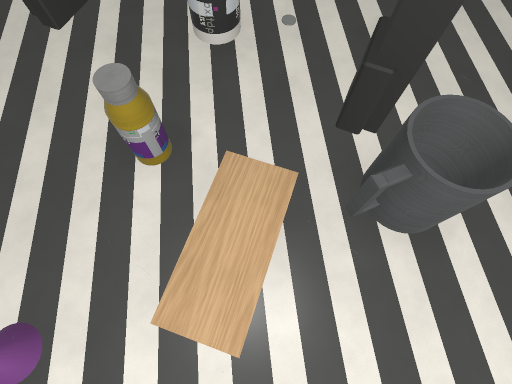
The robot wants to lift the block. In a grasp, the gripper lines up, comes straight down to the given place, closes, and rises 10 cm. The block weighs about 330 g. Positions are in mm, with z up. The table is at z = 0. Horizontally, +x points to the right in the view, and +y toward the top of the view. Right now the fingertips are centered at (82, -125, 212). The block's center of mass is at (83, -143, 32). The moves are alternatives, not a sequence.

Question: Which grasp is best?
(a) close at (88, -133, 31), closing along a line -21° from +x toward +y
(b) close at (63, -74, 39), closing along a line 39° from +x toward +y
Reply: (a)
